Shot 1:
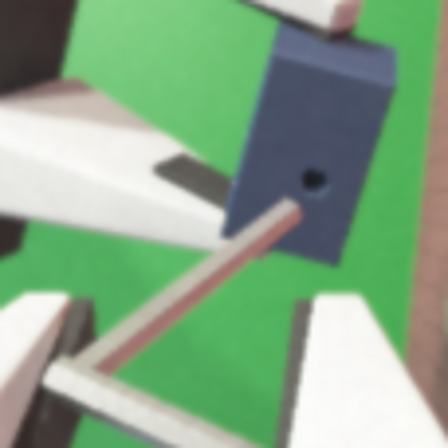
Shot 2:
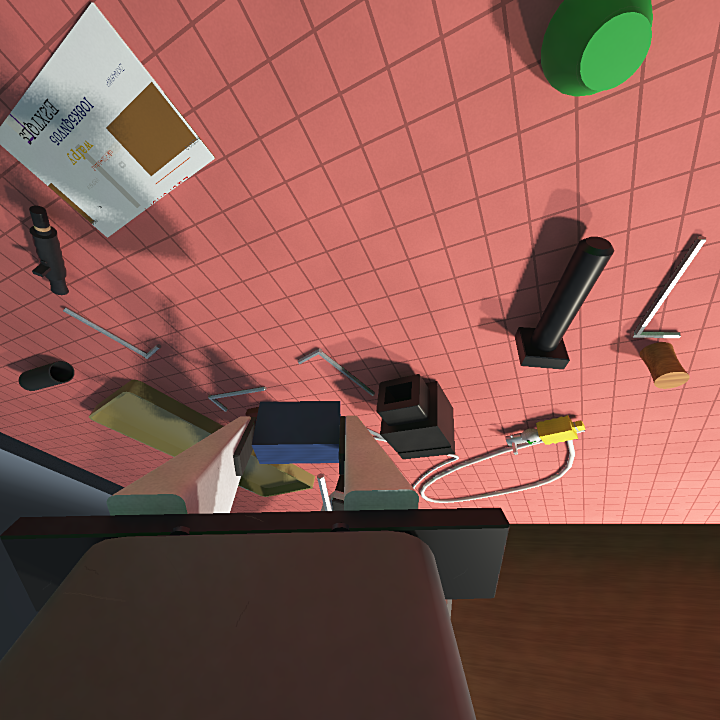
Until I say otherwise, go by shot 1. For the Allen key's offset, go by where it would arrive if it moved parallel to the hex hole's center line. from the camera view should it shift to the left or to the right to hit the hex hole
to the right
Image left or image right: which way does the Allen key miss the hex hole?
Image left
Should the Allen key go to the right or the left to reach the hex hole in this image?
The right
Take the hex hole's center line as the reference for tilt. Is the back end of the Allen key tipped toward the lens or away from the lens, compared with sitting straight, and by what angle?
Toward the lens, 9.0°
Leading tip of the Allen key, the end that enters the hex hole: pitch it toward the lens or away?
Toward the lens
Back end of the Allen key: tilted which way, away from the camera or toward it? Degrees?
Toward the camera, 9.0°
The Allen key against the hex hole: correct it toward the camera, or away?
away
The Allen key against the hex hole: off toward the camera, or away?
toward the camera
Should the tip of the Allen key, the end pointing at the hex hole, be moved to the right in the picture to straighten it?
No
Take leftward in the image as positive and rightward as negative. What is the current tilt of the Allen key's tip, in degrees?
-16.0°
